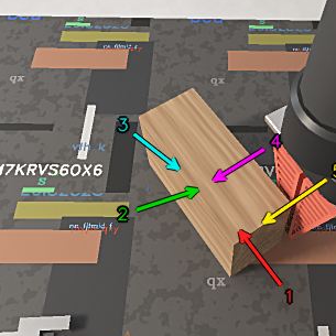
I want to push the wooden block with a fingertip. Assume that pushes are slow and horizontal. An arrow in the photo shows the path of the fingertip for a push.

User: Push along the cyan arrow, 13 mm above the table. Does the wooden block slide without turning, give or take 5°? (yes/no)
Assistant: yes
